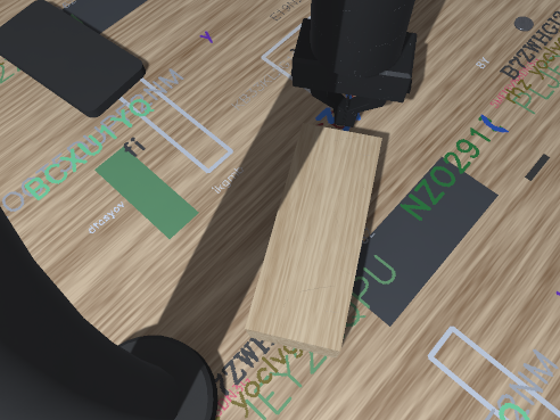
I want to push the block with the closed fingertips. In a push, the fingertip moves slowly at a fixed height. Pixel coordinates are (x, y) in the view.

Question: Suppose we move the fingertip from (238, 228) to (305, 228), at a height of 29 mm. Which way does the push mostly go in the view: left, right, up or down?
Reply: right

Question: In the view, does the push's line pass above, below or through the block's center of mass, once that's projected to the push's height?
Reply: Through it

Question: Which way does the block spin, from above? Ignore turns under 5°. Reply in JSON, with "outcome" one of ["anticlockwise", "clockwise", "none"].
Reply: {"outcome": "none"}
